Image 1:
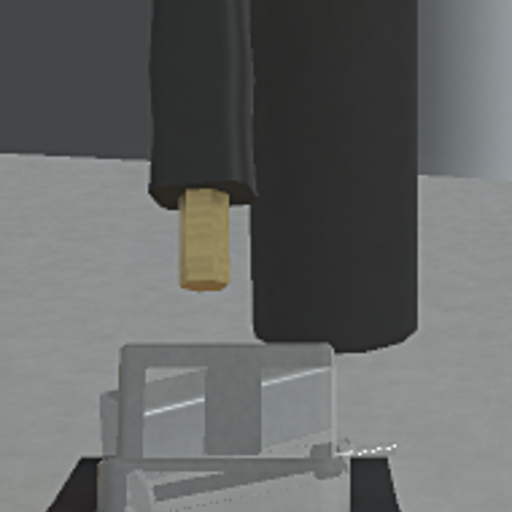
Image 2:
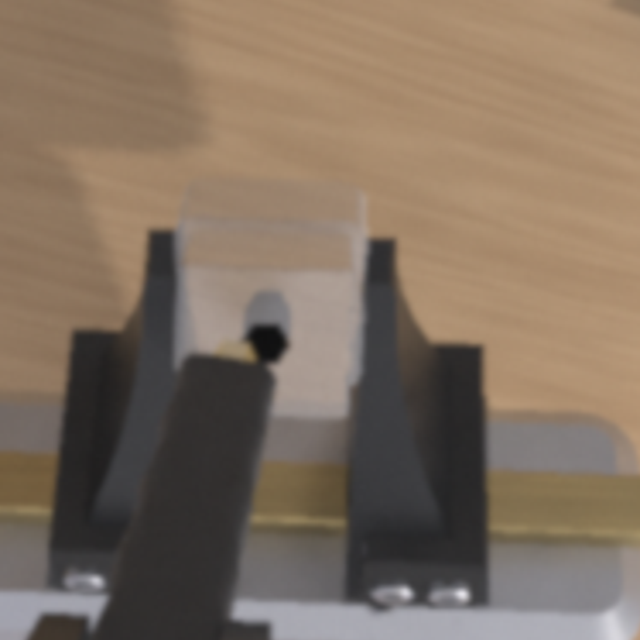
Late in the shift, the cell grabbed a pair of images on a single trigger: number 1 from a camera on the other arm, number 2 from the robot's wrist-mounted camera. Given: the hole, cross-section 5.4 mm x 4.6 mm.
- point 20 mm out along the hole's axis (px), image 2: (257, 429)
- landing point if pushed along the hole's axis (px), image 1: (203, 358)
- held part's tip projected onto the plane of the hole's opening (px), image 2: (237, 330)
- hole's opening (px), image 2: (265, 343)

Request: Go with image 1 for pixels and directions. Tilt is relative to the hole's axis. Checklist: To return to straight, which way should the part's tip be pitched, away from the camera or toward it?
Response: The tip should be pitched 3.8° away from the camera.

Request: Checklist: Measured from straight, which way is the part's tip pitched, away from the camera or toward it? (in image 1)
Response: The tip is pitched 3.8° toward the camera.

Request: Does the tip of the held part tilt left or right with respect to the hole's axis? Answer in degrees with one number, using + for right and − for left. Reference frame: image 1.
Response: 2.1

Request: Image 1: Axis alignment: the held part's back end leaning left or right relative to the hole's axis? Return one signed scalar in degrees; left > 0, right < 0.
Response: 2.1

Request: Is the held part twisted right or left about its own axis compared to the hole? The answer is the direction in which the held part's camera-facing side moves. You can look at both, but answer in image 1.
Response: left

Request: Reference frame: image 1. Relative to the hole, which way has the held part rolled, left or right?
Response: left
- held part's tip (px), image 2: (233, 359)
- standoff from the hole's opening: 7.1 mm

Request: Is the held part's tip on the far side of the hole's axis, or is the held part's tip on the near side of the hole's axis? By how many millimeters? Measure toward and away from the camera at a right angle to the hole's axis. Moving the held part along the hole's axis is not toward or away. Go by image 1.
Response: 1.8 mm to the far side

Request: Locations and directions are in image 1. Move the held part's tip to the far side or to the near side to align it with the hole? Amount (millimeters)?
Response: 1.8 mm to the near side
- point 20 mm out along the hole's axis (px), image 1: (237, 155)
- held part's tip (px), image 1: (204, 286)
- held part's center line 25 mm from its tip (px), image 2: (207, 460)

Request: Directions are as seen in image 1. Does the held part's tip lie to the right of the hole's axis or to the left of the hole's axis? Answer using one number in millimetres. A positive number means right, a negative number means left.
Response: -3.0

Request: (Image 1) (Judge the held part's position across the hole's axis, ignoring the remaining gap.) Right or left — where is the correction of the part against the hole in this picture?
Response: Right
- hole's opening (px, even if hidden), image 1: (234, 356)
